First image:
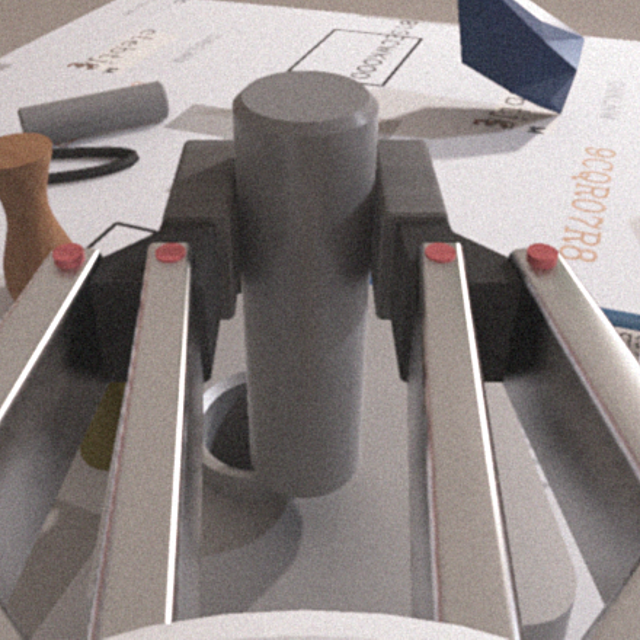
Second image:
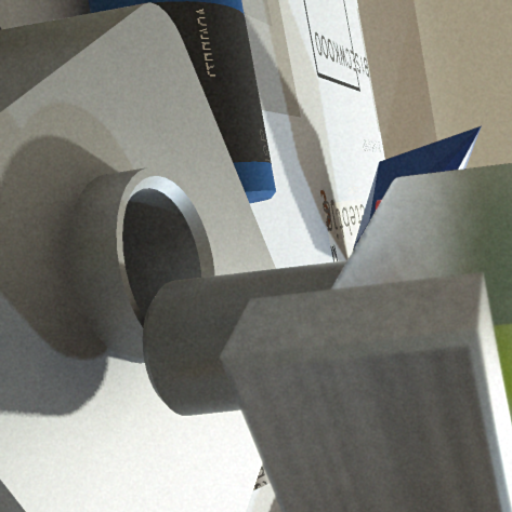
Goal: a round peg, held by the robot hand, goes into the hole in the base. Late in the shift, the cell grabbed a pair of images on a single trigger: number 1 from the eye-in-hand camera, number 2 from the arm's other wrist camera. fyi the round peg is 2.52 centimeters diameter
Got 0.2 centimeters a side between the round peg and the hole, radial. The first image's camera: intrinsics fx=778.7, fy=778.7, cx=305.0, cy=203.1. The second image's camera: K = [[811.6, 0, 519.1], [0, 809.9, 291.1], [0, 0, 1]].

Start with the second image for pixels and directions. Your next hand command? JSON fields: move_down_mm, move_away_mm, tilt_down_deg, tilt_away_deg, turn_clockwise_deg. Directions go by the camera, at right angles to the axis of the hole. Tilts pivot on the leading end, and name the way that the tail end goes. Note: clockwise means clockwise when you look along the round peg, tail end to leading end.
{"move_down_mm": -16.2, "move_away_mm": 6.1, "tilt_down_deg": -2, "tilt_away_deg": -1, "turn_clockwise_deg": 0}
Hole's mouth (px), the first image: [259, 416]
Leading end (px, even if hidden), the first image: [305, 456]
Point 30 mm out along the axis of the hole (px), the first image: [250, 322]
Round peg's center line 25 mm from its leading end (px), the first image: [305, 377]
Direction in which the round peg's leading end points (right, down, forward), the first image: [0.00, 0.85, 0.52]
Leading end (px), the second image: [174, 348]
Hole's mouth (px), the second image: [173, 262]
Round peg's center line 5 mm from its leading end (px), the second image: [200, 346]
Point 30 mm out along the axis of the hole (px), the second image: [324, 239]
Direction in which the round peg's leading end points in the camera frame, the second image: [-0.99, 0.11, 0.07]
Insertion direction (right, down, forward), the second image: [-0.99, 0.14, 0.09]
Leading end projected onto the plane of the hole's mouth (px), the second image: [171, 349]
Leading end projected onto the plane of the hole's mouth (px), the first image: [305, 458]
